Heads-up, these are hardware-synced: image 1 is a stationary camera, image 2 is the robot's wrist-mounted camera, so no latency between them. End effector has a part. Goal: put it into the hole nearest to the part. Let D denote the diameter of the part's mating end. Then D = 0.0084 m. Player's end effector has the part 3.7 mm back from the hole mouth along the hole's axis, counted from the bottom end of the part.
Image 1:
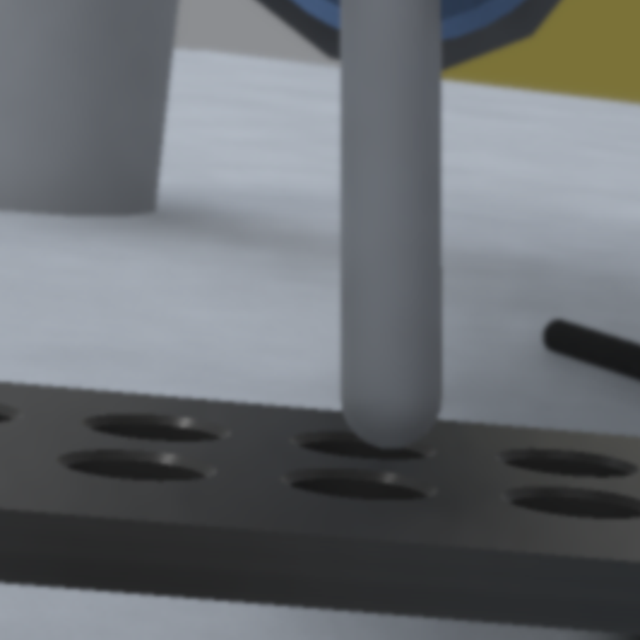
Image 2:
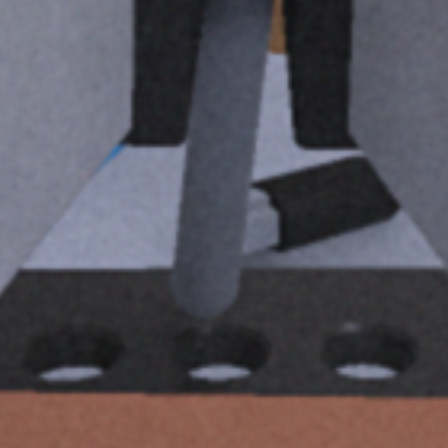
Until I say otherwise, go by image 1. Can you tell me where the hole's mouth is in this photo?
(359, 483)

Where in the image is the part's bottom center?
(391, 447)

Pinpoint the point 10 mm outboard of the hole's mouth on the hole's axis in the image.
(371, 362)

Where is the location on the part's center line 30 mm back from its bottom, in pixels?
(391, 81)

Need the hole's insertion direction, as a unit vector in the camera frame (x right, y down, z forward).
[-0.10, 0.99, -0.01]

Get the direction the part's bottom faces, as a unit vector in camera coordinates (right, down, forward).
[0.02, 0.99, -0.17]

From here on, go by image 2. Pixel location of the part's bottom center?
(201, 310)

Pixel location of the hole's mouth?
(219, 349)

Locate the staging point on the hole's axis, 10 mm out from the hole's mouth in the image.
(220, 273)

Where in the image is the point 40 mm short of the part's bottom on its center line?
(235, 21)

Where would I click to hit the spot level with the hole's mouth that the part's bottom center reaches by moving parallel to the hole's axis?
(201, 338)

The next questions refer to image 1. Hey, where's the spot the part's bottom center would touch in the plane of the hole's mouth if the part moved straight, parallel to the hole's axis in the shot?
(387, 492)

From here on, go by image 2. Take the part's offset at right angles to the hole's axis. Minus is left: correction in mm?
2.3 mm

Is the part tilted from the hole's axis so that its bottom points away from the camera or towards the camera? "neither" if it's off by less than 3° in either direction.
away

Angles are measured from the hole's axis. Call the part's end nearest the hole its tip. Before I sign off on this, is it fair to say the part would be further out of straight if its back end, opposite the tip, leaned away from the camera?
No
